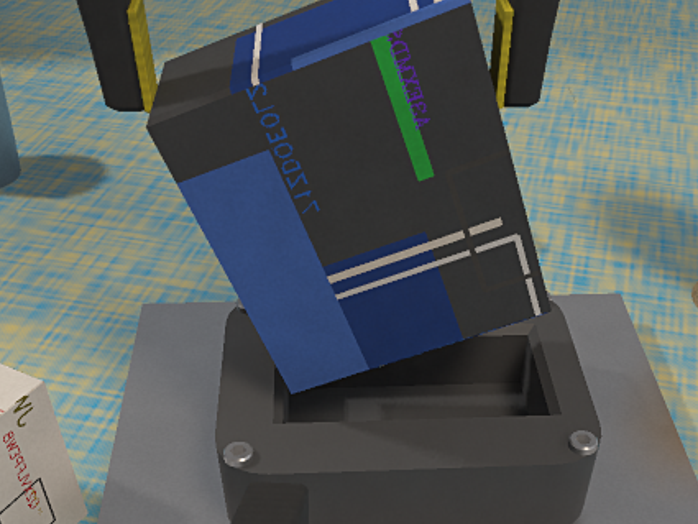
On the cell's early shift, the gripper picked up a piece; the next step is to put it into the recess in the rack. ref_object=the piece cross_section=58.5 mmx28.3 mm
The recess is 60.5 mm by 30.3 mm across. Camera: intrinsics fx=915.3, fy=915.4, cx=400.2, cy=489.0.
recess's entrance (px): [412, 370]
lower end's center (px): [413, 319]
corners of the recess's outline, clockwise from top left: [284, 334], [528, 328], [551, 409], [282, 417]
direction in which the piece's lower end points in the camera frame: [0.32, 0.66, 0.68]
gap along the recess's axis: 13.7 mm
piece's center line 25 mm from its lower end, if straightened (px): [418, 218]
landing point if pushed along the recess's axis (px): [411, 366]

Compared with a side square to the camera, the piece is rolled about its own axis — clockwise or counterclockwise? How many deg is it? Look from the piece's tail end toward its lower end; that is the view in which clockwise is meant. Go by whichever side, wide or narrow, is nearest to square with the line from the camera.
7.3° clockwise

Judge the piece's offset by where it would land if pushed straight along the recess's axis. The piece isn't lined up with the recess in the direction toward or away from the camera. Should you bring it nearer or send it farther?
Nearer

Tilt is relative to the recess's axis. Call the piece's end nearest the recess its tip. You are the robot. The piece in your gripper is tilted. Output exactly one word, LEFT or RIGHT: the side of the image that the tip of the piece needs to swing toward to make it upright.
LEFT

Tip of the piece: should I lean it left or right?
Left.
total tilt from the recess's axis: 20.0°
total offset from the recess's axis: 1.2 mm
